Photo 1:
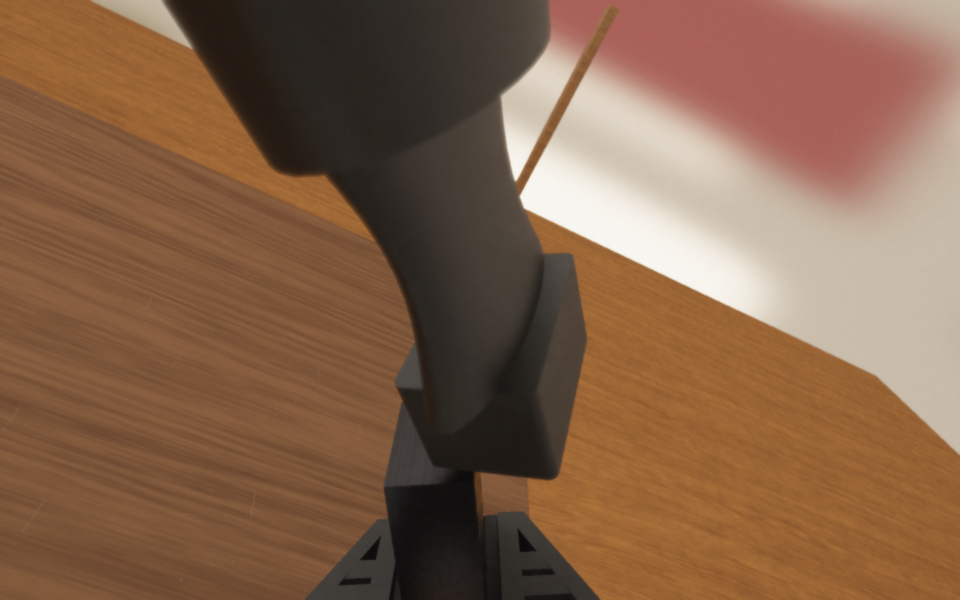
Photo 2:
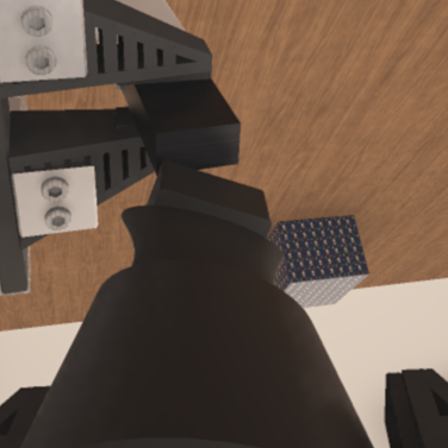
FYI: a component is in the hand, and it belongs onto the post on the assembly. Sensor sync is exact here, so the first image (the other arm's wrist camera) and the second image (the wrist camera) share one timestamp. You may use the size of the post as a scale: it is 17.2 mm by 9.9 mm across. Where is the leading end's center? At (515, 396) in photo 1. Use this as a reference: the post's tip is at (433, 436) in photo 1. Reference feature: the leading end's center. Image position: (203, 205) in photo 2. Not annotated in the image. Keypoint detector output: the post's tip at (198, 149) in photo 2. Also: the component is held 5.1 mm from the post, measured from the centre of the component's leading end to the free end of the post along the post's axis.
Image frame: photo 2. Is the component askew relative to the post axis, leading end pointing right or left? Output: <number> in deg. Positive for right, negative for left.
10
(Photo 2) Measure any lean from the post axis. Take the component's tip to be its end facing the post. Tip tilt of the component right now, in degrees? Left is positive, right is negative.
-10°
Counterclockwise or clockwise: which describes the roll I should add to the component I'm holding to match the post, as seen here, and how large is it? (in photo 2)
Counterclockwise, 20°.
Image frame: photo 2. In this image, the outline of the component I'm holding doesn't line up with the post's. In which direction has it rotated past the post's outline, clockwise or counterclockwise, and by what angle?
Clockwise, 20°.
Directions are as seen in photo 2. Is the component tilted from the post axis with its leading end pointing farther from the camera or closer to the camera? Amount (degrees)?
15 deg farther
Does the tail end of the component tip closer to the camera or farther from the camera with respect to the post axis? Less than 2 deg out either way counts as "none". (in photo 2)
closer
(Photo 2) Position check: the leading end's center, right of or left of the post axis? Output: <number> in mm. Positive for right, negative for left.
-4
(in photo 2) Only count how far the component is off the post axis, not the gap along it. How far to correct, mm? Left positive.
-4 mm
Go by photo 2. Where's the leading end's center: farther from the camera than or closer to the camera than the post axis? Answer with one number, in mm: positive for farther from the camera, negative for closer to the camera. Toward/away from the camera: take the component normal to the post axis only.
9
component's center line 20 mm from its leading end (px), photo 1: (474, 257)
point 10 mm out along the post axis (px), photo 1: (425, 363)
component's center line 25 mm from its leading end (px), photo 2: (206, 274)
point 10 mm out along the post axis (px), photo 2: (213, 177)
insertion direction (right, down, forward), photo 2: [-0.34, -0.50, 0.80]
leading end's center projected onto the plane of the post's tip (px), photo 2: (196, 190)
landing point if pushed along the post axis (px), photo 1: (516, 433)
